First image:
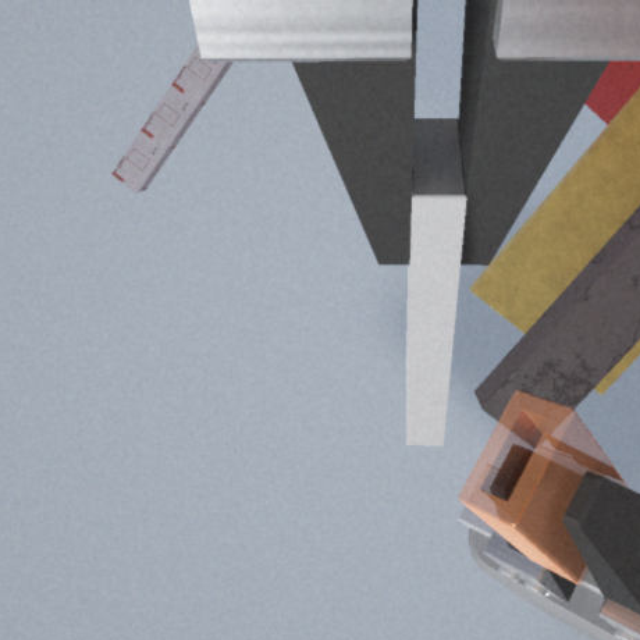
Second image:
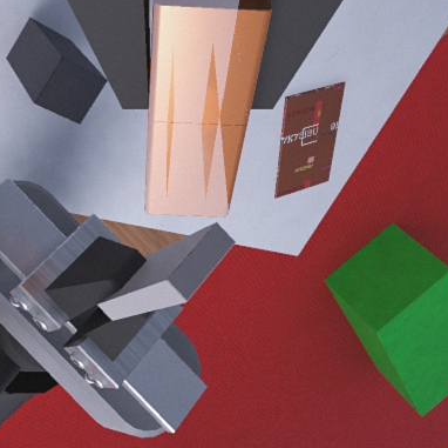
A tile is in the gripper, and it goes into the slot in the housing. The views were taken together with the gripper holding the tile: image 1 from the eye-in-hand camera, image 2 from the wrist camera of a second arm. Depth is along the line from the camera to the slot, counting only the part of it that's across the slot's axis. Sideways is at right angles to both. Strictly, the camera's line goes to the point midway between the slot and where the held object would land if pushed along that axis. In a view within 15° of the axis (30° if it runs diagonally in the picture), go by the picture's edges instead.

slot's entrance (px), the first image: [515, 454]
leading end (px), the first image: [423, 403]
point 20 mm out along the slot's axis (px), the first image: [469, 404]
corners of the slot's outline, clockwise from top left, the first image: [522, 409], [550, 419], [507, 502], [479, 489]
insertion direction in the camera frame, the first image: [0.52, 0.53, 0.68]
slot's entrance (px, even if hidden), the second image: [185, 161]
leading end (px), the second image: [202, 260]
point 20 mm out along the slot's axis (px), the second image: [176, 232]
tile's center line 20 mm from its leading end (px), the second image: [163, 275]
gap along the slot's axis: 24.0 mm
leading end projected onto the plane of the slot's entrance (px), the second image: [217, 178]
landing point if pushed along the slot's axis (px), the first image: [482, 461]
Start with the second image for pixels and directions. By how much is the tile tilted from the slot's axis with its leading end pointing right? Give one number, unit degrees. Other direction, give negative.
+23
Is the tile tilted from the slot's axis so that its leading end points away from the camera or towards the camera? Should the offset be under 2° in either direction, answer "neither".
towards
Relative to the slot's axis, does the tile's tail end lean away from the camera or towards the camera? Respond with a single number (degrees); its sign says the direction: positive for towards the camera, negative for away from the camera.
-21
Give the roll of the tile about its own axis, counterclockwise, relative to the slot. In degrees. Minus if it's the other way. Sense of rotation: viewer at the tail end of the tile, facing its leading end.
+36
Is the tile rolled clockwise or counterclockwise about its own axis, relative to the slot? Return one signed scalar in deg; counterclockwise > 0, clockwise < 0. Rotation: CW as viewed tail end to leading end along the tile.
+36
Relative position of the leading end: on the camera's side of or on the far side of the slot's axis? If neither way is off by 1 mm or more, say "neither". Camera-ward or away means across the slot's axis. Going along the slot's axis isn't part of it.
camera's side
